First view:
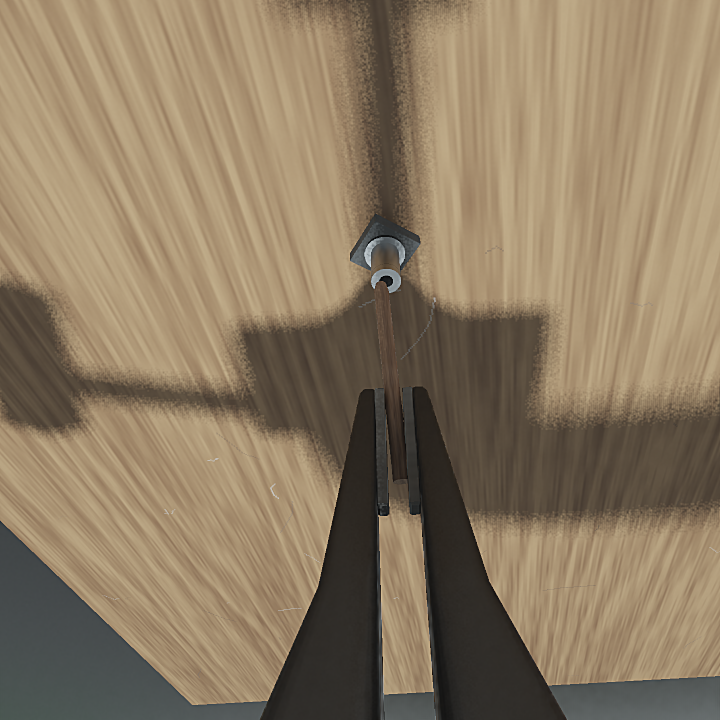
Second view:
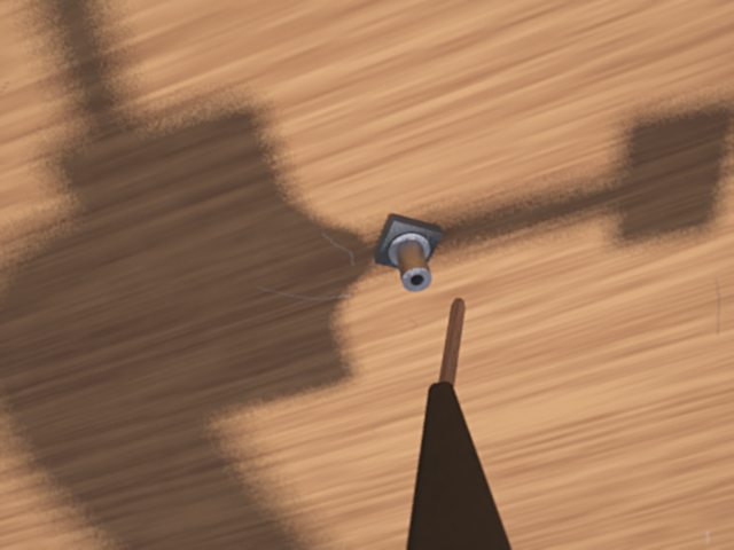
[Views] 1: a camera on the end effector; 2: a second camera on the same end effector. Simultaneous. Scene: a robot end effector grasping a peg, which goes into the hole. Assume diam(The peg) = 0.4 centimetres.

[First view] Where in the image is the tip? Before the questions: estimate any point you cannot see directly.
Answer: (380,284)

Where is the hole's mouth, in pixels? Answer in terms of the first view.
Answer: (386,281)

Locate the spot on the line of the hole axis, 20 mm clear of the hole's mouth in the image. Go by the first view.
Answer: (388,322)

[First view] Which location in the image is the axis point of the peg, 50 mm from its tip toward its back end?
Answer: (399,457)

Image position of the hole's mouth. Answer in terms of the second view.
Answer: (416,280)

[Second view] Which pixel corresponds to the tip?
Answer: (459,301)

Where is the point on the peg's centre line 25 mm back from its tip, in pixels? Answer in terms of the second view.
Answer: (447,373)

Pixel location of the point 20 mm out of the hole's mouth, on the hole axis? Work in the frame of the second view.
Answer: (428,325)

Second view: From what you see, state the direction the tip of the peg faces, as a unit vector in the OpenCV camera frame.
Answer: [0.21, -0.68, 0.70]

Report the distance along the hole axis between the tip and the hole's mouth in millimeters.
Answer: 15 mm

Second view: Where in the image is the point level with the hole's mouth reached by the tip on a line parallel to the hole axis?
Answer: (448,268)

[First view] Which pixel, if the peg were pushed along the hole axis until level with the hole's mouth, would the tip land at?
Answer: (379,254)

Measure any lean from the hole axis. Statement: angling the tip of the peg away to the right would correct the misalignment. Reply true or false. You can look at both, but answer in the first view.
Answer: true

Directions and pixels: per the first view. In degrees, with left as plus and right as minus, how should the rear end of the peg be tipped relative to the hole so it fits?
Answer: +3°

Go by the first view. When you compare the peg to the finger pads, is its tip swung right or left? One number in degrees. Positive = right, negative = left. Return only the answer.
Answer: -3

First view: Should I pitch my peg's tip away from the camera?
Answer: Yes.

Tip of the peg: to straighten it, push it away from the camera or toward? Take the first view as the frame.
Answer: Away

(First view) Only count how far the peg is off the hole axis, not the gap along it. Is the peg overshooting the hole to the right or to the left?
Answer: left

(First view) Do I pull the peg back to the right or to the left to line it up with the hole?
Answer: right

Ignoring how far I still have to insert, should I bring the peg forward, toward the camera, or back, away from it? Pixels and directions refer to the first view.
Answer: I should bring it back.

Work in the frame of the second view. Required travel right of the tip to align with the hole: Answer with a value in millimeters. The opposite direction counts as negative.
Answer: -10

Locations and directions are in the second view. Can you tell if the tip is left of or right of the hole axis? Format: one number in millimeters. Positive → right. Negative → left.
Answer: 10
